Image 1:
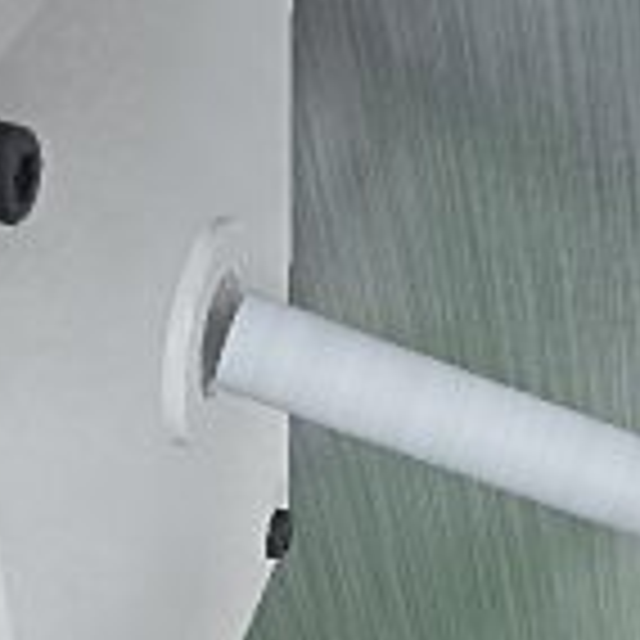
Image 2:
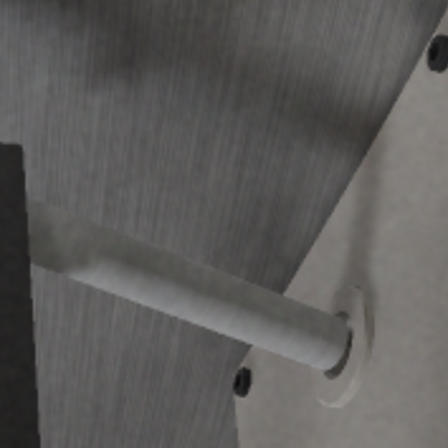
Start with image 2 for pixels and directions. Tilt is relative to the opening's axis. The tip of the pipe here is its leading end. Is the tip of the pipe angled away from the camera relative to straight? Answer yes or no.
yes
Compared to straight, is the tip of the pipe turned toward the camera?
No
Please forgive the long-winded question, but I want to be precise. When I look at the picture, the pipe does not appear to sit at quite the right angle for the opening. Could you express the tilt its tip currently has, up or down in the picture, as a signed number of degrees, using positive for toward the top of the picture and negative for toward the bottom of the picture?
-8°
